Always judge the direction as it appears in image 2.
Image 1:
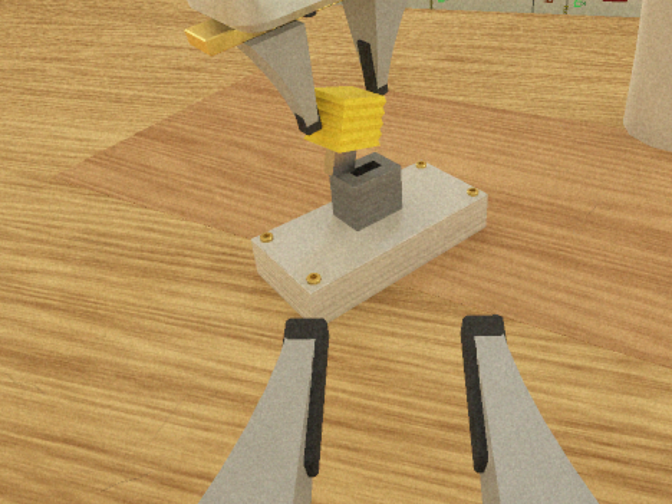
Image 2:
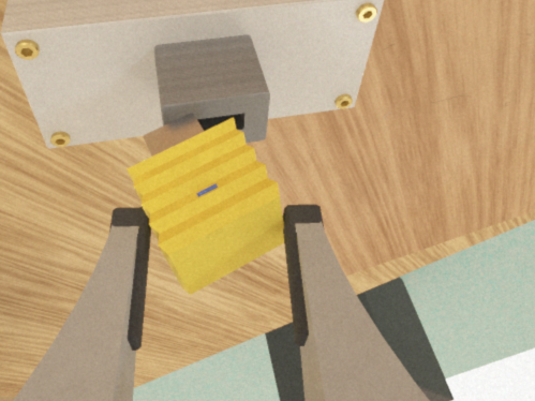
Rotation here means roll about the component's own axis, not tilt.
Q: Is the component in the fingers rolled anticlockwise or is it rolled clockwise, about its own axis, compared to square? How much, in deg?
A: 10° anticlockwise
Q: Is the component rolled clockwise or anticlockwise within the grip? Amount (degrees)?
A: 10° anticlockwise
